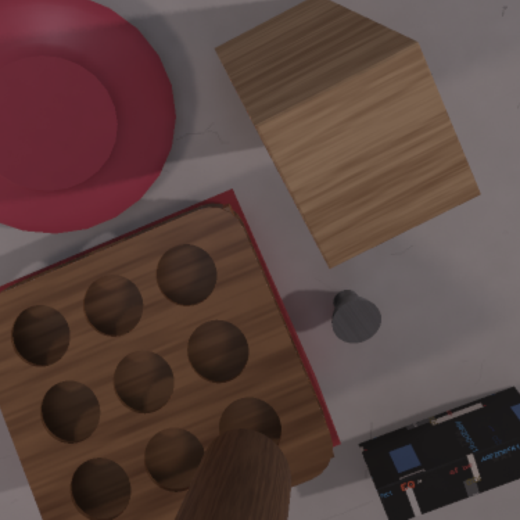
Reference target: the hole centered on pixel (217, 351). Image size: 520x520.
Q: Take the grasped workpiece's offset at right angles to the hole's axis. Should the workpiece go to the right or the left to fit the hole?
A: It should go to the left.

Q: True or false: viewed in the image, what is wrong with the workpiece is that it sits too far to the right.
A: True

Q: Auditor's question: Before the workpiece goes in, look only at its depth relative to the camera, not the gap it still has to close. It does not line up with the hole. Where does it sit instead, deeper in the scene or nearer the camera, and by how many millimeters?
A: Deeper in the scene, 5.9 mm

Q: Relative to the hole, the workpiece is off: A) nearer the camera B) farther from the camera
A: B

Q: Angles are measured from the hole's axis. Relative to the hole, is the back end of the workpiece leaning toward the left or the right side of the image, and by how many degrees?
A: Toward the left side, 7 degrees

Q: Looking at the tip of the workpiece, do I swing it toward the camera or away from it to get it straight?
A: Toward
